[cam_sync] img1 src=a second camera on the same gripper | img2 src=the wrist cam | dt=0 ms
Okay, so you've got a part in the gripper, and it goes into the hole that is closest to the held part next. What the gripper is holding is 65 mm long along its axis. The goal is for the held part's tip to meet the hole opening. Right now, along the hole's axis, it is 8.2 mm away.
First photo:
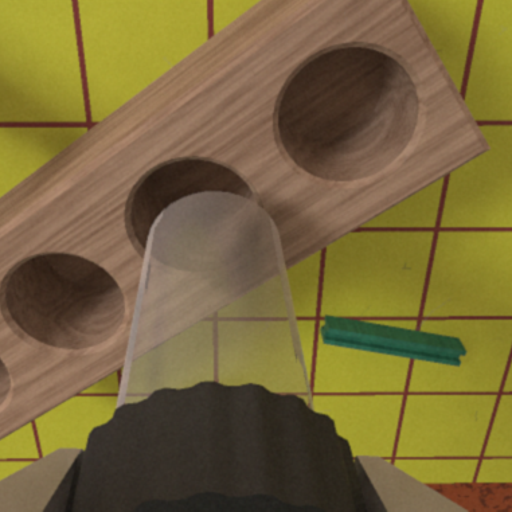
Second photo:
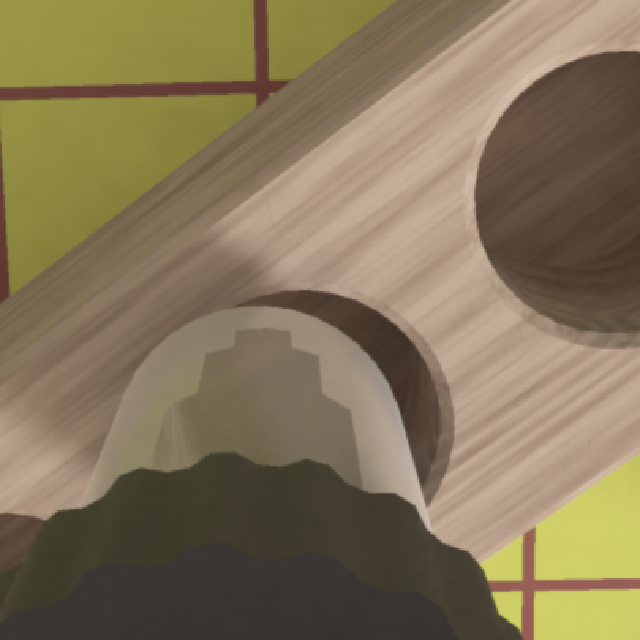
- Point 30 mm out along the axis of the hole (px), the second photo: (316,564)
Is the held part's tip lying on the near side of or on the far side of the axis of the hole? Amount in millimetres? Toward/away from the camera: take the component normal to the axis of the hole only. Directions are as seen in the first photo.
Far side, 1 mm
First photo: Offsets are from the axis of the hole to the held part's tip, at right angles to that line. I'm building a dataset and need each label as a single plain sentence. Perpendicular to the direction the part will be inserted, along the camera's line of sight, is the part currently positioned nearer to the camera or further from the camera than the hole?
It is positioned further from the camera.
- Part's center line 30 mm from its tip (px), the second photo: (251,576)
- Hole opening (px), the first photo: (194,221)
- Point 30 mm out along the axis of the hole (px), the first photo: (185,303)
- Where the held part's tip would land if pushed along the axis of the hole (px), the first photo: (214,227)
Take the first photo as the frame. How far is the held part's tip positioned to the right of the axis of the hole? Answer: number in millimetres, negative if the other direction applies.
5
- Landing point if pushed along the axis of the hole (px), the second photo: (258,414)
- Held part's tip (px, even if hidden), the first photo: (214,246)
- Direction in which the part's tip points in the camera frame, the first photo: [-0.03, -0.47, 0.88]
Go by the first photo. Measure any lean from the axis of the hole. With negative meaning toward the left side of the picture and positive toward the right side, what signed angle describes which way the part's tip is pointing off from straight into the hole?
-1.7°
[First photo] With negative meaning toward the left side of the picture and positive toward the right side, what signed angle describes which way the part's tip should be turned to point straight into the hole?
+1.7°
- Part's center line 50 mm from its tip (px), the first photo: (215,462)
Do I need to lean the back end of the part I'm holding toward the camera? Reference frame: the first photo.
Yes.
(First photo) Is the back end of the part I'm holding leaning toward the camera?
No.
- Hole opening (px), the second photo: (301,428)
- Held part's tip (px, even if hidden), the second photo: (258,444)
